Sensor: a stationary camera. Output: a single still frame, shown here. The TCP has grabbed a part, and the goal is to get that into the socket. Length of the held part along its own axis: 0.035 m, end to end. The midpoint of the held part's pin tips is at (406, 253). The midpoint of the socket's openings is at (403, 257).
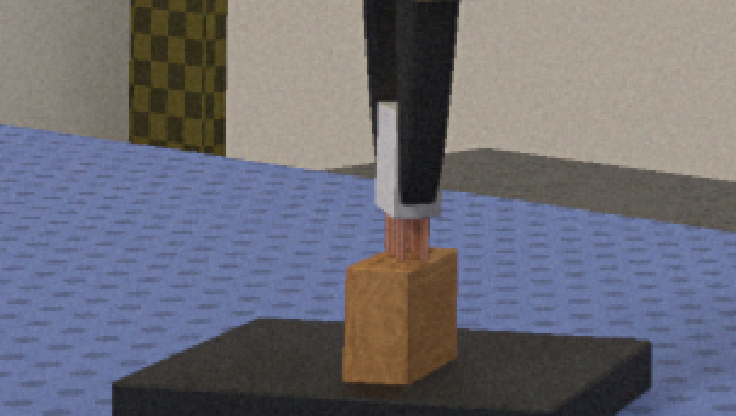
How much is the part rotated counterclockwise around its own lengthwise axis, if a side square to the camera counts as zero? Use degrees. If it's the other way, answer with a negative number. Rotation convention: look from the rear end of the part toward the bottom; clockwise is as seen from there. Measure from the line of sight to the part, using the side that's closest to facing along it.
+10
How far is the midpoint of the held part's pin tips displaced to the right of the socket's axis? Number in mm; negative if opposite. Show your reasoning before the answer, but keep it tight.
Bottom at (406, 253), socket at (403, 257)
Gap along the axis ≈ 0.6 mm
Pushed straight in, it lands at (406, 256)
Its miss has a component of 2.9 px right
Scale that way ≈ 4.28 px/mm
Offset = 2.9 / 4.28 = 0.7 mm
Answer: +0.7
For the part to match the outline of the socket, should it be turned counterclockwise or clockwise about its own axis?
clockwise
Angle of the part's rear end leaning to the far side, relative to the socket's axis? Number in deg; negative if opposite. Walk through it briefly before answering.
If it were straight, the part would be seen about 80° from end-on
It's seen about 82° from end-on
Its rear end leans 82 - 80 = 2° to the far side, so its bottom points to the near side
Answer: +2
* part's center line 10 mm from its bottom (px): (407, 212)
